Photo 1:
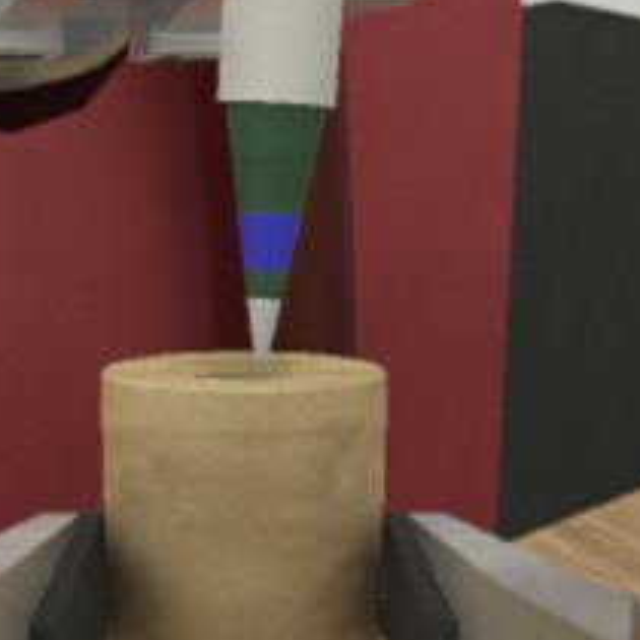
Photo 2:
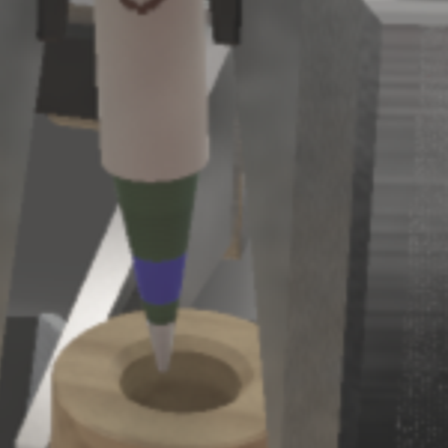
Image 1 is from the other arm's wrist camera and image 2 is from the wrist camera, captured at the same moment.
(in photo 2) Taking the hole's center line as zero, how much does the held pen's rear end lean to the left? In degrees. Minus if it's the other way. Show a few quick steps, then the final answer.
Leading end at [163, 368]
30 mm back along its center line: [152, 99]
If it were straight, that would be at [171, 98]
The difference has a component of 18.3 px to the left
At about 10.02 px/mm, that's 18.3 / 10.02 = 1.8 mm
Its rear end leans asin(1.8 / 30) = 3° that way, so its leading end points to the right
Answer: +3

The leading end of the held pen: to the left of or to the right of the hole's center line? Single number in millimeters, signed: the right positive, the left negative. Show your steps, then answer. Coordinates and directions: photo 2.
Leading end at [163, 368], hole at [180, 372]
Gap along the axis ≈ 0.7 mm
Pushed straight in, it lands at [163, 374]
Its miss has a component of 17.6 px to the left
Scale that way ≈ 9.59 px/mm
Offset = 17.6 / 9.59 = 1.8 mm
Answer: -1.8

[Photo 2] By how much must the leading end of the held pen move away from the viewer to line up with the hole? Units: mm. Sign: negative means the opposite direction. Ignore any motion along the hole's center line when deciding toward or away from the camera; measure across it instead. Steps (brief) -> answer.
Photo 2: leading end at [163, 368], hole at [180, 372]
Photo 1: leading end at [261, 360], hole at [243, 368]
Let g be the gap along the axis, d the offset away from photo 2's camera, and s the offset to the right in photo 2
s ≈ -1.8 mm
In photo 2 it looks 0.3 mm out along the axis: 0.86 g + 0.52 d = 0.3
In photo 1 it looks 0.8 mm out along the axis: 0.99 g - 0.12 d - 0.03 s = 0.8
Solving: g = 0.7 mm, d = -0.6 mm
Answer: +0.6
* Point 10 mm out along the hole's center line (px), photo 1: [243, 262]
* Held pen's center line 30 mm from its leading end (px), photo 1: [280, 32]
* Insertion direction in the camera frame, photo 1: [0.00, 0.97, 0.25]
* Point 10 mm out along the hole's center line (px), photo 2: [183, 284]
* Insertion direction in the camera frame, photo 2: [-0.03, 0.97, 0.23]
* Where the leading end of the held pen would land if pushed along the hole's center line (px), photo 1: [261, 367]
